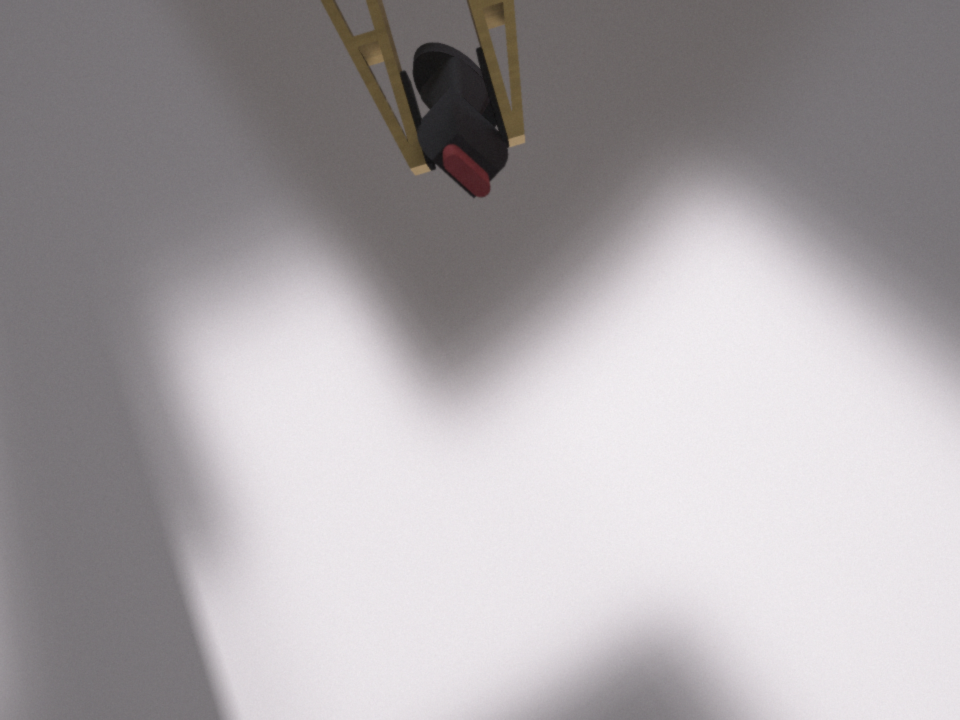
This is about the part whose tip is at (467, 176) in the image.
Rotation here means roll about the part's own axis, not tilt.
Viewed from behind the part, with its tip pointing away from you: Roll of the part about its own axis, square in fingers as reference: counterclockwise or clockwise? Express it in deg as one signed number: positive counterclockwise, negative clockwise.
-31
